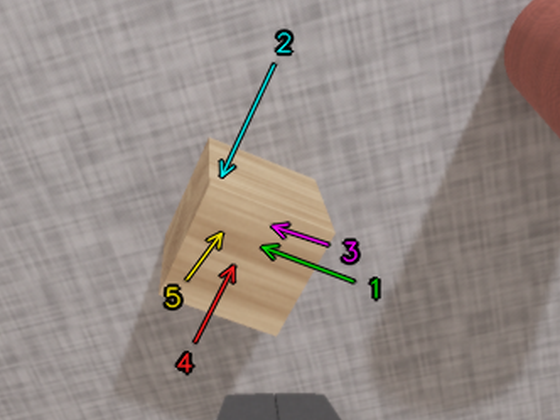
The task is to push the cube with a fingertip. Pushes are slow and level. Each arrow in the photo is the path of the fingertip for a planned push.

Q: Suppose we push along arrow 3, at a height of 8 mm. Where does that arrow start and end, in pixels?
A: From (327, 244) to (273, 226)

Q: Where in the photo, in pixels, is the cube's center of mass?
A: (241, 233)

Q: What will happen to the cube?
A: It slides along with almost no turn.
